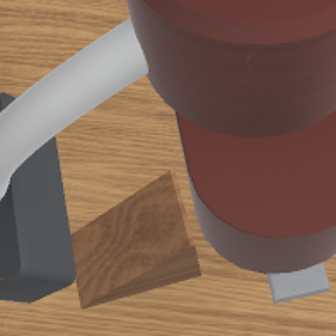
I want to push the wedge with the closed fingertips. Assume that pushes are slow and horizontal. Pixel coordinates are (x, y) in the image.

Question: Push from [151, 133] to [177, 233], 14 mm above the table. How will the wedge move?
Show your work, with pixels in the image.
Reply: In the image, it goes mostly down.
The center of mass is at [147, 241].
The push's line passes right of the center of mass.
Pushing down, right of the center of mass, turns it clockwise.
Answer: It slides, and turns clockwise by about 35° (seen from above).
